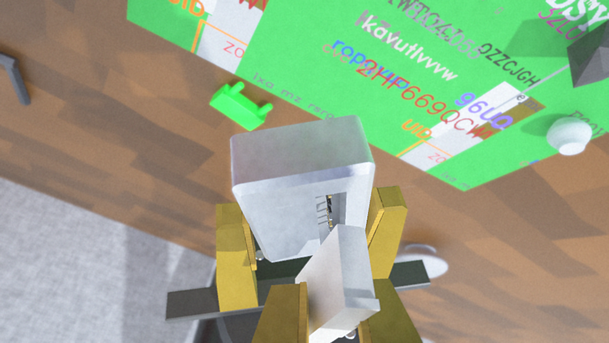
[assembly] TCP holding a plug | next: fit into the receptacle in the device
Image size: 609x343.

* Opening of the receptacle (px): [331, 224]
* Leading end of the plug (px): [325, 255]
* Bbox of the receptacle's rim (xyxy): [315, 191, 346, 249]
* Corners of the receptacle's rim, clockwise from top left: [315, 197], [346, 191], [344, 245], [320, 249]
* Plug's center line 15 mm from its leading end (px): [329, 315]
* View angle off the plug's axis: 65 degrees
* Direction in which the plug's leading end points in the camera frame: [-0.03, -0.79, 0.62]
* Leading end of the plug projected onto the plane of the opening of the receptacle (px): [320, 226]

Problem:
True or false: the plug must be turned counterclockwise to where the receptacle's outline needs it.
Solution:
True

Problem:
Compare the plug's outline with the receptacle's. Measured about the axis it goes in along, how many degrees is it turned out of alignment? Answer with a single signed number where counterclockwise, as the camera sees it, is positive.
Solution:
-22 degrees

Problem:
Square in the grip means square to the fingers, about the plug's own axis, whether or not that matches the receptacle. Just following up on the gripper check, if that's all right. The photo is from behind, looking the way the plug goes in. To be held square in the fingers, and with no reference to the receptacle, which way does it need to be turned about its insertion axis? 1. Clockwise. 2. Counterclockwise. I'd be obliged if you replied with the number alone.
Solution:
2

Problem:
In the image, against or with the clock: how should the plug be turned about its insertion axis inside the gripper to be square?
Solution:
against the clock

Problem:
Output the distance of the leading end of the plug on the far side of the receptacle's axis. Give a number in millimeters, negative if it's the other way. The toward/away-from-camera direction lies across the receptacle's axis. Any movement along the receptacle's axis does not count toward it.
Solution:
-0.6

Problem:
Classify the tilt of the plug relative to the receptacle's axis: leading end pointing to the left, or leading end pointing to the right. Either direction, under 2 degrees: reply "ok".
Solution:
Right

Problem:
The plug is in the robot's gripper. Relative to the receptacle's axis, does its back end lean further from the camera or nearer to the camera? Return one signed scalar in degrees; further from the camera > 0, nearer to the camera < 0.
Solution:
-5
